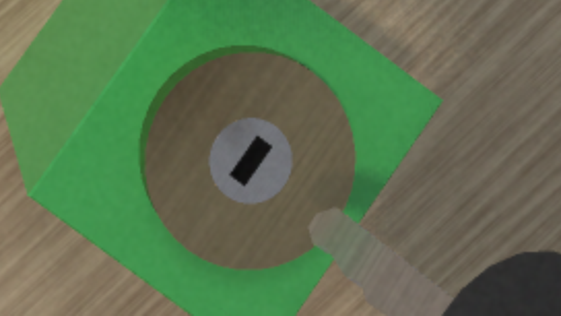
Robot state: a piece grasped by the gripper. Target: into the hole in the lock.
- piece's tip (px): [318, 225]
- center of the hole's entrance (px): [250, 160]
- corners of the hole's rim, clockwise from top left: [257, 134], [272, 146], [244, 186], [228, 174]
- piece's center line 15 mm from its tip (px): [372, 270]
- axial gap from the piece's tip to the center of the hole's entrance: 20 mm
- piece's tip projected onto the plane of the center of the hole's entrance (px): [273, 175]
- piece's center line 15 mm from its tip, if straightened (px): [361, 271]
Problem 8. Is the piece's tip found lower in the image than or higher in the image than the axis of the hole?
lower
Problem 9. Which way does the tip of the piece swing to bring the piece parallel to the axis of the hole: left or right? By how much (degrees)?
5° right
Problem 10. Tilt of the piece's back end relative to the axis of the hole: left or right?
right
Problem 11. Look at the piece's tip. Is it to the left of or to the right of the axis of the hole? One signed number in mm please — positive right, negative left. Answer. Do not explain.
+3
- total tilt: 5°
